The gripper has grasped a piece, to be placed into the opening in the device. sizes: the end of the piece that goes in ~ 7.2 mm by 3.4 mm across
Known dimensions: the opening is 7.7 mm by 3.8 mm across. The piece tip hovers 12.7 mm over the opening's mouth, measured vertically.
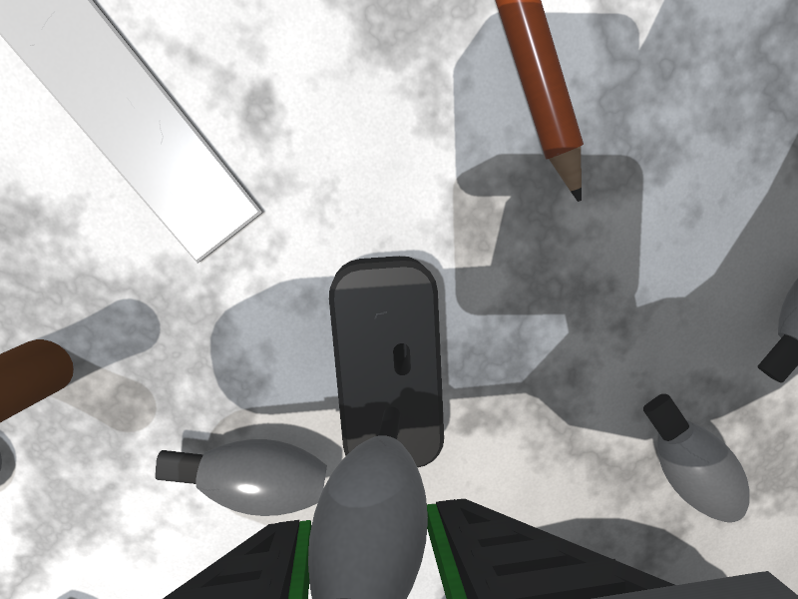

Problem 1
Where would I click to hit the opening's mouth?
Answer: (402, 359)
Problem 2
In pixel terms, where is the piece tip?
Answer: (391, 421)
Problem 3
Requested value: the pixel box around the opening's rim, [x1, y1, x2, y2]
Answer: [393, 343, 410, 375]
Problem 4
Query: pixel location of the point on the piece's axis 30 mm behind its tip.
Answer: (364, 554)
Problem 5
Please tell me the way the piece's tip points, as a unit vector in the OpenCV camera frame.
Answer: [0.12, -0.35, 0.93]
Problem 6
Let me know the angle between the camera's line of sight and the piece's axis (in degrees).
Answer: 37 degrees
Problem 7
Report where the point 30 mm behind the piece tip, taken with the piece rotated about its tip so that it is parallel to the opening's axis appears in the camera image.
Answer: (405, 527)
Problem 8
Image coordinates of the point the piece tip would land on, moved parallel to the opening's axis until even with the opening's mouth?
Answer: (387, 394)
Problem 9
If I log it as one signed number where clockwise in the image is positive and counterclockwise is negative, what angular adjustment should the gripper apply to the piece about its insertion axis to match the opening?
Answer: -10°
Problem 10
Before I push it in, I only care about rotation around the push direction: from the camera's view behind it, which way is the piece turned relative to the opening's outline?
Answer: Clockwise
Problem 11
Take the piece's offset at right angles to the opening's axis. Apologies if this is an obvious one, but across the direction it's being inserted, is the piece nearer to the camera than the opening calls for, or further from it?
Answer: further
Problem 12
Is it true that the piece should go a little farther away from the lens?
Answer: No
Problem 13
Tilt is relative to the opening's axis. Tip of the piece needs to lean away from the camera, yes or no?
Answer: Yes
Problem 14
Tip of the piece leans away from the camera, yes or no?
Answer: No
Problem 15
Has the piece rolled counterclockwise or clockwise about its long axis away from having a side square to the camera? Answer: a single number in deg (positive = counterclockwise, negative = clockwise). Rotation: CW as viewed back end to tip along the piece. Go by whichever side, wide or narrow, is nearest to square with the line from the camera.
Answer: +4
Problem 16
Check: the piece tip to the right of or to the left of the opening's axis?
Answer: left
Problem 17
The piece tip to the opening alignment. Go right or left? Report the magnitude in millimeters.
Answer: right, 4.6 mm
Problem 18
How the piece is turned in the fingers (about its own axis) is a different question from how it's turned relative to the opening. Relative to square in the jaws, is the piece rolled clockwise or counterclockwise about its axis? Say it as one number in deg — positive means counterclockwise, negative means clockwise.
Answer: -9
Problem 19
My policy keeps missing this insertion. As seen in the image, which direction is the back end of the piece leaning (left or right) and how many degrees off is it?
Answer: Left, 12 degrees
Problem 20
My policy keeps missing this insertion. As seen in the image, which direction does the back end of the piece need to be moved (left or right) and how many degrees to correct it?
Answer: Right, 12 degrees
